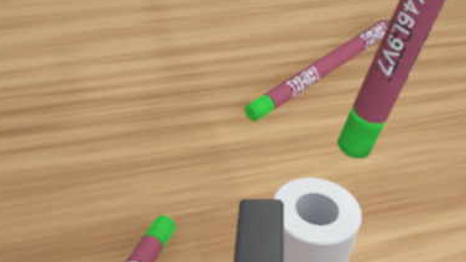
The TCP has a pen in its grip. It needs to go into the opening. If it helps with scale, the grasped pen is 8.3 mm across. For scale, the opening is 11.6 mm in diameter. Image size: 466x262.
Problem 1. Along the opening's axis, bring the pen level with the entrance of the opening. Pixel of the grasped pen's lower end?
(333, 216)

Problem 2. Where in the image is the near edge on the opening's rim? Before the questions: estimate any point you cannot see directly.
(312, 224)

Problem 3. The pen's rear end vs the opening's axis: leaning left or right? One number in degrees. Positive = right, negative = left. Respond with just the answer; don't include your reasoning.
7

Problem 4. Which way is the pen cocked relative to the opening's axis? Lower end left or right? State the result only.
Left

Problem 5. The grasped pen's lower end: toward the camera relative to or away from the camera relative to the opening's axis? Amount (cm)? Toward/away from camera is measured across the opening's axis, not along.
Toward, 0.10 cm

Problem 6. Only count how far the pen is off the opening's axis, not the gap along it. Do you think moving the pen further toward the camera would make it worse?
Yes

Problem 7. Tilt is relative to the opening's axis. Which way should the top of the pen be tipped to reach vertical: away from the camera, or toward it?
toward

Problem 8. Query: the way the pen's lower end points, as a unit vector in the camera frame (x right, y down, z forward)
[-0.28, 0.68, 0.68]

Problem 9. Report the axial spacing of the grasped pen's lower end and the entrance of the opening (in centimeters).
2.32 cm

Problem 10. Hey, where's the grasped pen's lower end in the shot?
(352, 149)

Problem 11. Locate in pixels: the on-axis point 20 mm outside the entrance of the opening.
(332, 151)
